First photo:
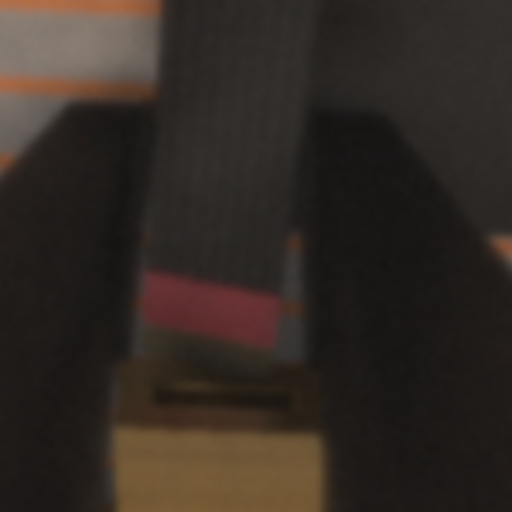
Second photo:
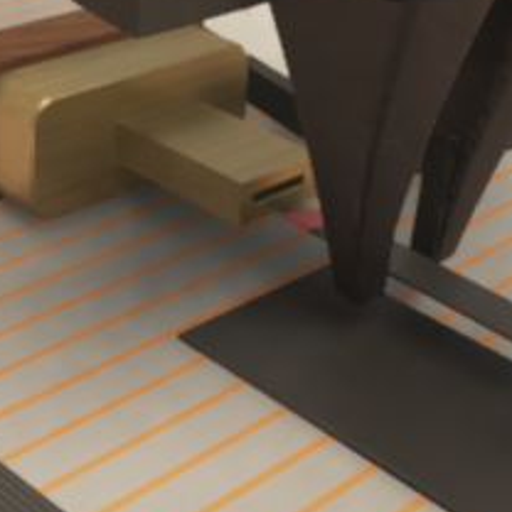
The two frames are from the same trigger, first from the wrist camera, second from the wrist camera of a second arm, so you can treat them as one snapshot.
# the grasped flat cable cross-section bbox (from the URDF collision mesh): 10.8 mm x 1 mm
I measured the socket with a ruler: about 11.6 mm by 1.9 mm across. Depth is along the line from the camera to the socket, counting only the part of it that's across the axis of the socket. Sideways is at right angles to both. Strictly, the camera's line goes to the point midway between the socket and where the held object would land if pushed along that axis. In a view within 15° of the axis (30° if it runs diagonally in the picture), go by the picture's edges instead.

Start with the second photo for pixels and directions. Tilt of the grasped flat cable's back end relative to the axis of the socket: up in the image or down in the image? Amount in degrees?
down, 1.3°
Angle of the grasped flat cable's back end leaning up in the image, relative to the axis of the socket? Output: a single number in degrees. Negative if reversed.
-1.3
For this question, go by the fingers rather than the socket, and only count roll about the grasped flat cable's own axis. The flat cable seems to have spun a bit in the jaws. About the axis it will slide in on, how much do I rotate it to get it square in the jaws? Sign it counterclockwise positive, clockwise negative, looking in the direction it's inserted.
10.5°
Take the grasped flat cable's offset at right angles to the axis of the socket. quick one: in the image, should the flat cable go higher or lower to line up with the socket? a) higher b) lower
a
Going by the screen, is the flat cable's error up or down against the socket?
The error is down on the screen.
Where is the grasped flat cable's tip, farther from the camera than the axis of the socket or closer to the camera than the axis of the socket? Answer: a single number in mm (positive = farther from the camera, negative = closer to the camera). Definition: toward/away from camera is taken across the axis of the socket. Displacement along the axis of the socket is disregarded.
3
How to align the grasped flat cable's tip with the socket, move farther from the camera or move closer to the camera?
closer
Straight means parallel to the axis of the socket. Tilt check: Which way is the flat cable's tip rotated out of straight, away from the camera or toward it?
The tip is rotated 2.1° away from the camera.
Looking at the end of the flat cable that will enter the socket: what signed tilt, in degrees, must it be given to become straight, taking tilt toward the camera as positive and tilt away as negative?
2.1°
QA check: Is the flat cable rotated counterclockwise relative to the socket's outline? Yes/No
No
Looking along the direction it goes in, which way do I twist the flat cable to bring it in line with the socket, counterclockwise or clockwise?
Twist it 10.4° counterclockwise.
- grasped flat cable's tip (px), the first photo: (206, 362)
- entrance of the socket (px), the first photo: (223, 396)
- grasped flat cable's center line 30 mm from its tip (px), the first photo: (232, 83)
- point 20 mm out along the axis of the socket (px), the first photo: (230, 225)
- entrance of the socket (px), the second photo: (279, 189)
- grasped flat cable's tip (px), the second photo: (290, 204)
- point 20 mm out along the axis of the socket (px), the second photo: (371, 234)
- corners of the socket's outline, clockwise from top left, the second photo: (254, 194), (303, 174), (303, 184), (253, 205)
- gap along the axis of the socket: 1 mm
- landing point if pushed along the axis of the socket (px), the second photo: (285, 201)
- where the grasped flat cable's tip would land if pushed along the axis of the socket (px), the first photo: (205, 372)
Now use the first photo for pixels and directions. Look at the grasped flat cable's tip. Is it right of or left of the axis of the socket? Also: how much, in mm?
left, 2 mm
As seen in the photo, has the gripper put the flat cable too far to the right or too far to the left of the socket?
It has put it too far to the left.
